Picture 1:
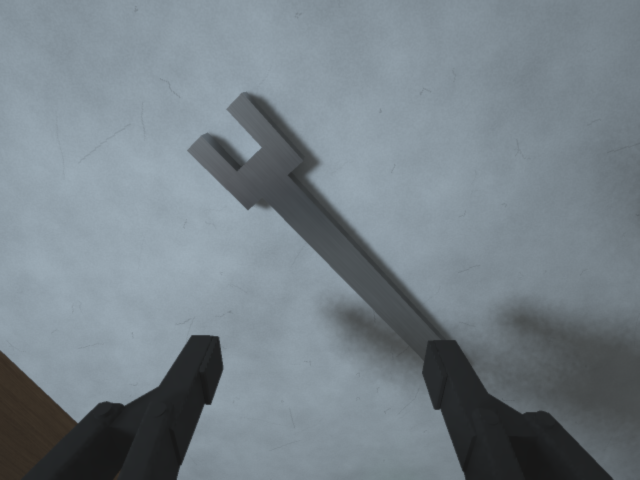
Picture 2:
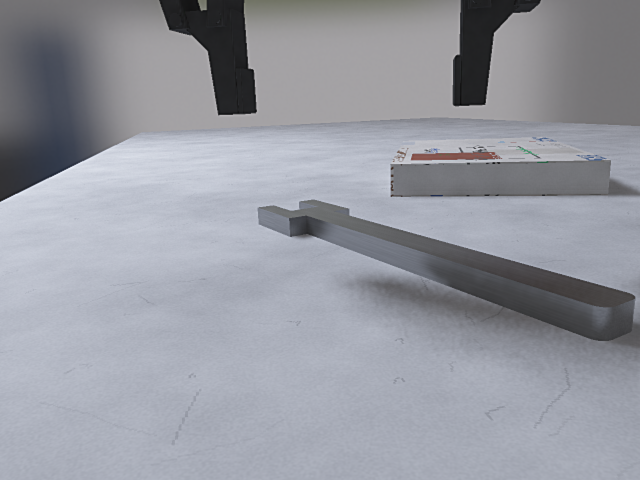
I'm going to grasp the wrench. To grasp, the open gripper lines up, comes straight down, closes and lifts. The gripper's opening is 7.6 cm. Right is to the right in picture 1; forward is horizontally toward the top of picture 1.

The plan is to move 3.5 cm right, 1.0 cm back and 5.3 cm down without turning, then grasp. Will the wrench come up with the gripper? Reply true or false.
true

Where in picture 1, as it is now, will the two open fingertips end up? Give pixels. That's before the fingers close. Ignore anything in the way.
(317, 294) and (462, 296)

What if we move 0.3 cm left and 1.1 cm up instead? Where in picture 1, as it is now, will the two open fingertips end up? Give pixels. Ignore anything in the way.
(204, 375) and (424, 380)

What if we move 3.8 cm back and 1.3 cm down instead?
(239, 395) and (406, 399)

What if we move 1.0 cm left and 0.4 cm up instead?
(191, 359) and (399, 363)

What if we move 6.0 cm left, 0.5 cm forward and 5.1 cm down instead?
(130, 270) and (280, 273)

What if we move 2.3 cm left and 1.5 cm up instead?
(142, 383) and (368, 388)

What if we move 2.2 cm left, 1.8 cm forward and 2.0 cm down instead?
(177, 281) and (363, 285)
